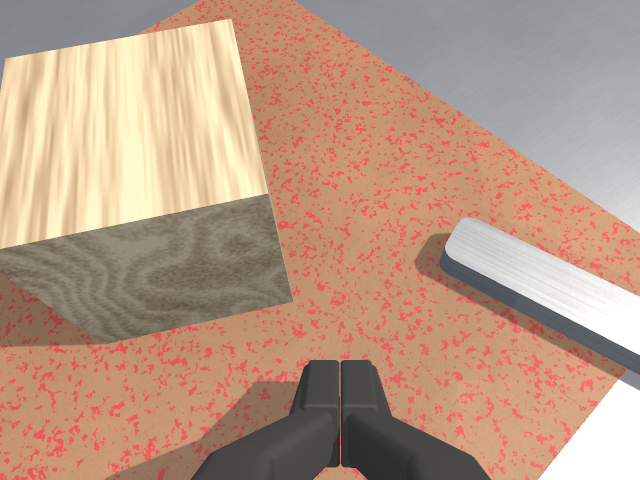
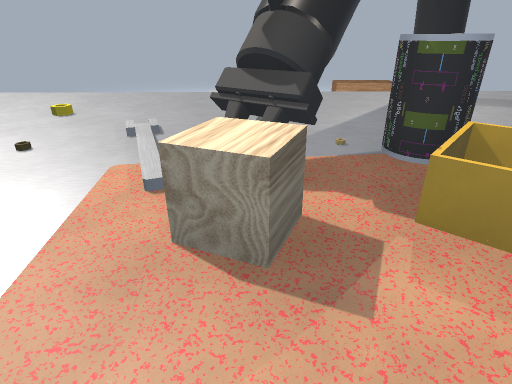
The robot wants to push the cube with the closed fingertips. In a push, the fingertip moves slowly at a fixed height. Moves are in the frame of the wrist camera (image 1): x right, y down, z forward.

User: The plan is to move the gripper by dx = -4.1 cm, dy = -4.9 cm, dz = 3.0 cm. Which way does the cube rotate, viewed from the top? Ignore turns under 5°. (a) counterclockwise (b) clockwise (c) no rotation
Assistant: a

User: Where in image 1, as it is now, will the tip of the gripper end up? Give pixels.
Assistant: (213, 210)

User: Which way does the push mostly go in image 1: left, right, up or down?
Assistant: up

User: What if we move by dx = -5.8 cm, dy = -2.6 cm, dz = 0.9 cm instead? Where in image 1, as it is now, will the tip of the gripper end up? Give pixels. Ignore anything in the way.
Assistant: (137, 285)
